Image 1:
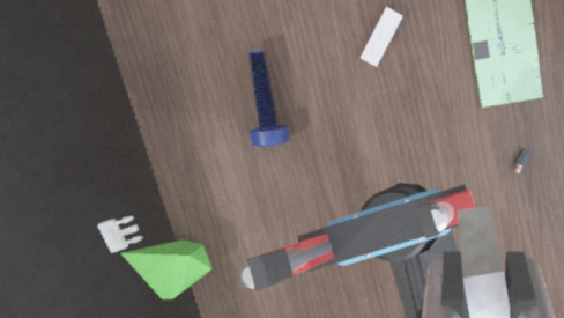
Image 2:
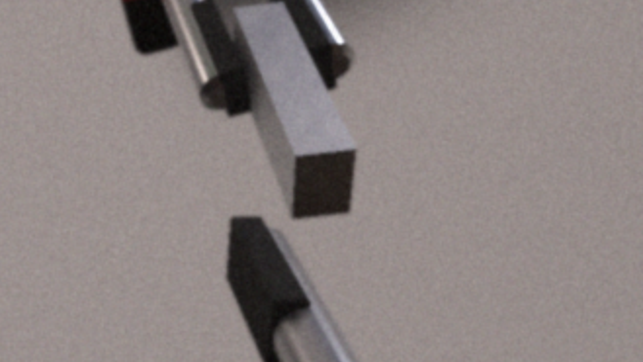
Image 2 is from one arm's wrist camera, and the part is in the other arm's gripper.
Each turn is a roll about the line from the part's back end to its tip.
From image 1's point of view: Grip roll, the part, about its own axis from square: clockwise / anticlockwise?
Anticlockwise
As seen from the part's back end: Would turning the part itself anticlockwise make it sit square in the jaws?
No
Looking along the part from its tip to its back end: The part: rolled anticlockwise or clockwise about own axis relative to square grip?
Clockwise
